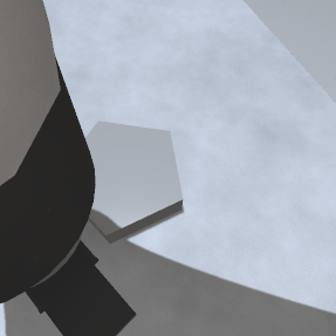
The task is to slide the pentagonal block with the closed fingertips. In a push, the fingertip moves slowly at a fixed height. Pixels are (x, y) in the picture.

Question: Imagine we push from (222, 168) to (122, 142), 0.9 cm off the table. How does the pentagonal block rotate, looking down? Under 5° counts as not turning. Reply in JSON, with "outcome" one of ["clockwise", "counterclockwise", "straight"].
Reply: {"outcome": "counterclockwise"}
